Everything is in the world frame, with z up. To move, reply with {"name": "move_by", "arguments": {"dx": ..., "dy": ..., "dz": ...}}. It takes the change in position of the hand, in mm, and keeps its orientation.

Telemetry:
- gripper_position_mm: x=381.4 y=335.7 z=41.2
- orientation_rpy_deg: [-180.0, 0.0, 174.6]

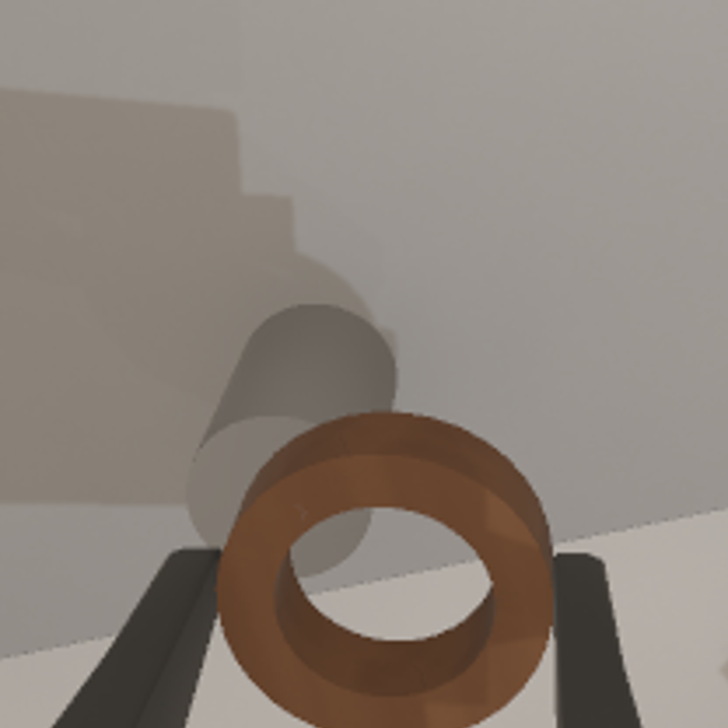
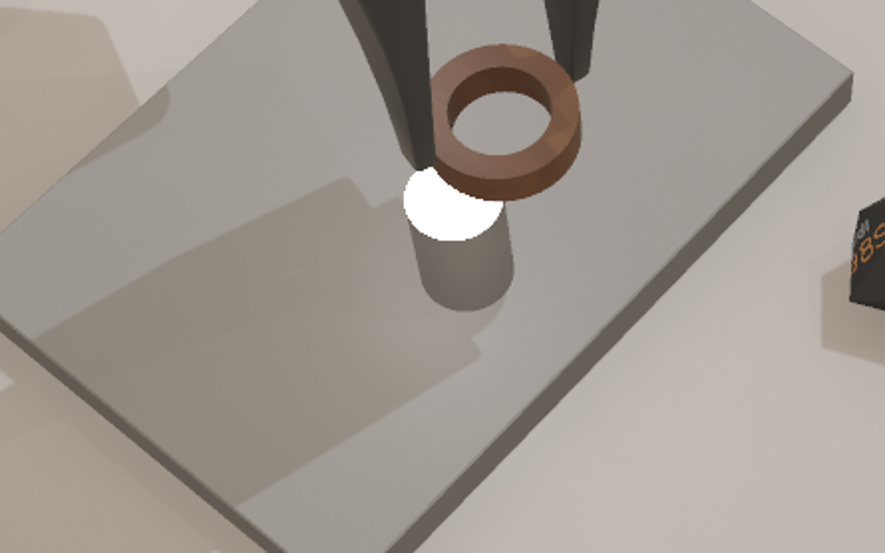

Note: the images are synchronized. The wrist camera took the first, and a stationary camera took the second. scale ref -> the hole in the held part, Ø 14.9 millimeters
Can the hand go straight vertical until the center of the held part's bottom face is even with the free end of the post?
{"name": "move_by", "arguments": {"dx": 0.0, "dy": 0.0, "dz": -7.5}}
